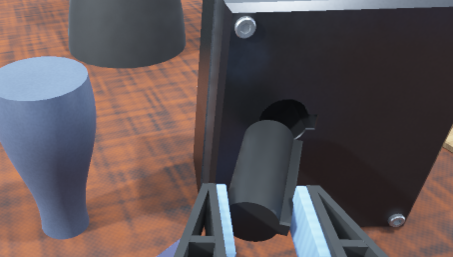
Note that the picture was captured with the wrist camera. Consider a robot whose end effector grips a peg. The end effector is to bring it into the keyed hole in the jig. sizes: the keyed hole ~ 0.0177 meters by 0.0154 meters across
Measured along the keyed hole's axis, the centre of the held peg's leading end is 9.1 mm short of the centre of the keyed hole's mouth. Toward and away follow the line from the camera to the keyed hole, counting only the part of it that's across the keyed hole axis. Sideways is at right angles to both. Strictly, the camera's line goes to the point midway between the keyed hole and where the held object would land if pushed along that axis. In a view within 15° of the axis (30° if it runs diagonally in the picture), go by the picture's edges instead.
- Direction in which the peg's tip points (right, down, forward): [0.32, -0.70, 0.63]
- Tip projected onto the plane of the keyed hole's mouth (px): [262, 124]
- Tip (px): [268, 140]
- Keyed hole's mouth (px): [283, 122]
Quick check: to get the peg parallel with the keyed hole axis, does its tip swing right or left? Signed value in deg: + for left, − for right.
+19
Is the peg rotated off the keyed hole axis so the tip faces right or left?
Right
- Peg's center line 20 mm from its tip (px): [258, 185]
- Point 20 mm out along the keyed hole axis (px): [300, 160]
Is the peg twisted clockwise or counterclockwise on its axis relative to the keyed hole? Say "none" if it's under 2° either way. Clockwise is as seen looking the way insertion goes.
none
